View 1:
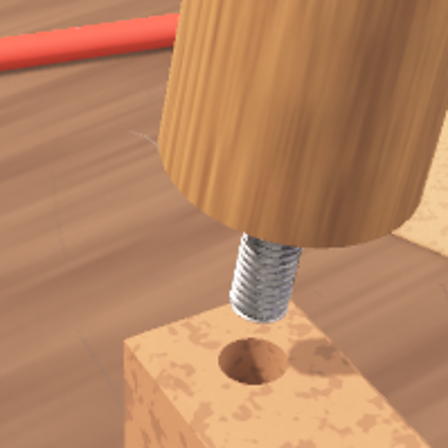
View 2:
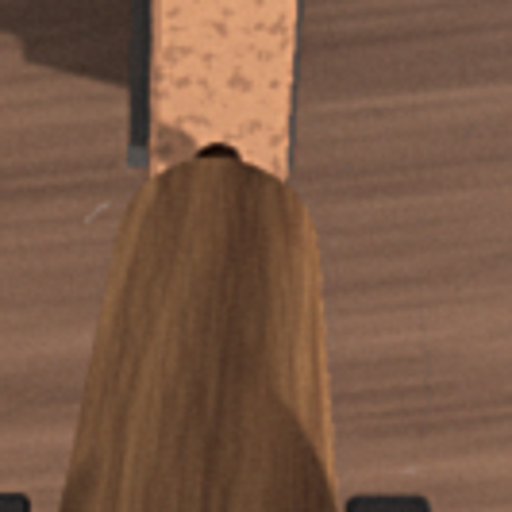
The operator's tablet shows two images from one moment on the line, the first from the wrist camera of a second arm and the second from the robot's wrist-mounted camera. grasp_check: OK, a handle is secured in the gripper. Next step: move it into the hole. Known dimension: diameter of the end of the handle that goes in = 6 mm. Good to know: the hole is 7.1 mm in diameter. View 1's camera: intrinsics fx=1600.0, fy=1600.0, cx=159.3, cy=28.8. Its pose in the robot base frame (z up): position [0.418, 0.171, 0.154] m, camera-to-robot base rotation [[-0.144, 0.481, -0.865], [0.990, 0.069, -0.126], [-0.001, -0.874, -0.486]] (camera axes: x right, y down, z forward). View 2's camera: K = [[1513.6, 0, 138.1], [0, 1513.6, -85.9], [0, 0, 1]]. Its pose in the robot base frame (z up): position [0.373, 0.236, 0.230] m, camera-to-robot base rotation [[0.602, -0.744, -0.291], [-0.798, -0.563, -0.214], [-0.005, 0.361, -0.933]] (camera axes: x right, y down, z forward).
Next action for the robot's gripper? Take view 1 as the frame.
Tilt the handle's back end 8 degrees left and 5 degrees away from the camera, pivoting on its tip. Then slide it straight in.
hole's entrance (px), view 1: (253, 361)
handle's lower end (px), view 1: (258, 304)
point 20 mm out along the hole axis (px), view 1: (258, 197)
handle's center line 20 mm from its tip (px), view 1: (294, 145)
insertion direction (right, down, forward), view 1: [0.00, 0.87, 0.49]
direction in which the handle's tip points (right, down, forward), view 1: [-0.13, 0.82, 0.56]
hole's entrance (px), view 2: (217, 164)
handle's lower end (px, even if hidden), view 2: (220, 190)
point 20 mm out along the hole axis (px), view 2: (224, 246)
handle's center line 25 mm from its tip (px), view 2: (214, 276)
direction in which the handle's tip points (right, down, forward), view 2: [0.08, -0.22, 0.97]
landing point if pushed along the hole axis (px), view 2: (217, 161)
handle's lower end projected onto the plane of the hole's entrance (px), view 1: (256, 364)
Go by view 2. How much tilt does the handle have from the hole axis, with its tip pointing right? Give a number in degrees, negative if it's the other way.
3
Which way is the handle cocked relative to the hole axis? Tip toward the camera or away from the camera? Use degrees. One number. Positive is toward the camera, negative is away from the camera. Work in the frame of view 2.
-8
